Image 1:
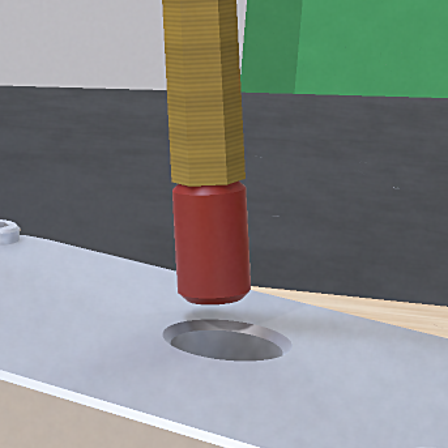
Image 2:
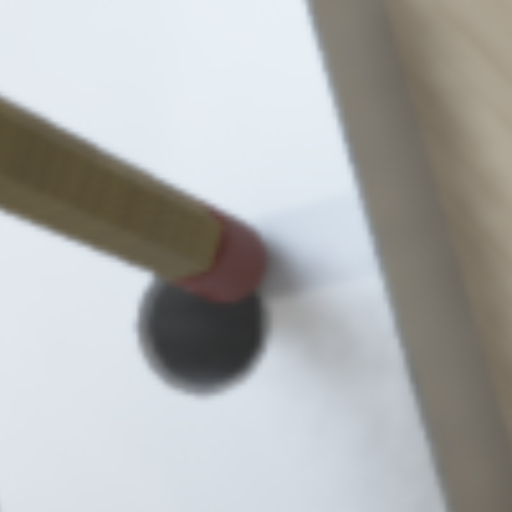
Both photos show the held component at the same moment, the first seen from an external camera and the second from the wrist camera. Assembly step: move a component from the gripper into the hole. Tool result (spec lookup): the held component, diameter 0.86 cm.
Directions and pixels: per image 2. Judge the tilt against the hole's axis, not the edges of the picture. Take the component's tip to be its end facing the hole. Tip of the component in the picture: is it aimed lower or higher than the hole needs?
lower
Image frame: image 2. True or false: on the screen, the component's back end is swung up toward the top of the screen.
True
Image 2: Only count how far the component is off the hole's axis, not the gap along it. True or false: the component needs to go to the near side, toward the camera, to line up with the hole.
False
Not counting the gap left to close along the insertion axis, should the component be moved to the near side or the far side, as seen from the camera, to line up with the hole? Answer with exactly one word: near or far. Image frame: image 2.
far
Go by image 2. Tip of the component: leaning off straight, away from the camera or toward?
Toward
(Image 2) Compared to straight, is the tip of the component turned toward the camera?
Yes
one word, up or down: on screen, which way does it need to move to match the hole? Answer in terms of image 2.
down
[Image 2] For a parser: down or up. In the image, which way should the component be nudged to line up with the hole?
down
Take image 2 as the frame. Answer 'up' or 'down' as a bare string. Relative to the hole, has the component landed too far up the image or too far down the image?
up
